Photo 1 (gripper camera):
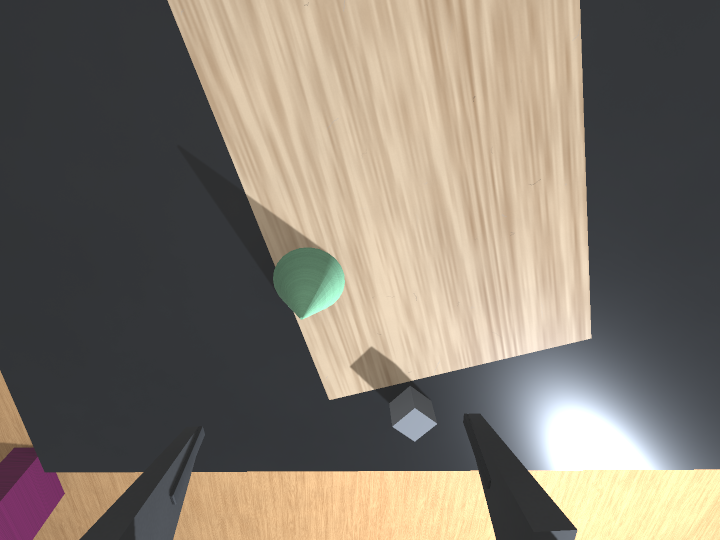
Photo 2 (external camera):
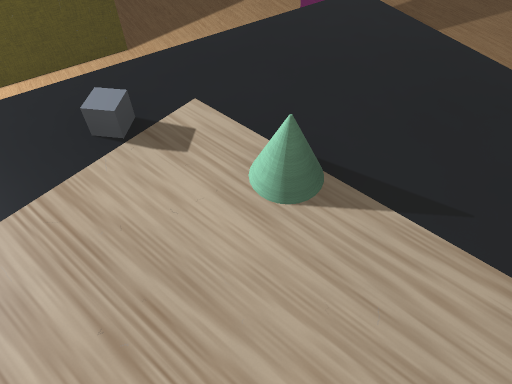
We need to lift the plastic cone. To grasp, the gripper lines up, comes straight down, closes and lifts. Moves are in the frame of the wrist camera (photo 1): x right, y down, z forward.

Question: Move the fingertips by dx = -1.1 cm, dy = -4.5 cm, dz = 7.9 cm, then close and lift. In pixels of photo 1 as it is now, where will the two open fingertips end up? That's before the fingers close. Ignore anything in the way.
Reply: (240, 292) and (407, 285)

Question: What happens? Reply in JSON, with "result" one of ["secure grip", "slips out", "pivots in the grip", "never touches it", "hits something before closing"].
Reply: {"result": "never touches it"}

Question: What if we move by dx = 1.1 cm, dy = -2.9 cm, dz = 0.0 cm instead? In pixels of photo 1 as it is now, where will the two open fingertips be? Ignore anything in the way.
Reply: (235, 348) and (494, 336)

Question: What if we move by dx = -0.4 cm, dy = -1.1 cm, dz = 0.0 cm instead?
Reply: (193, 400) and (452, 388)
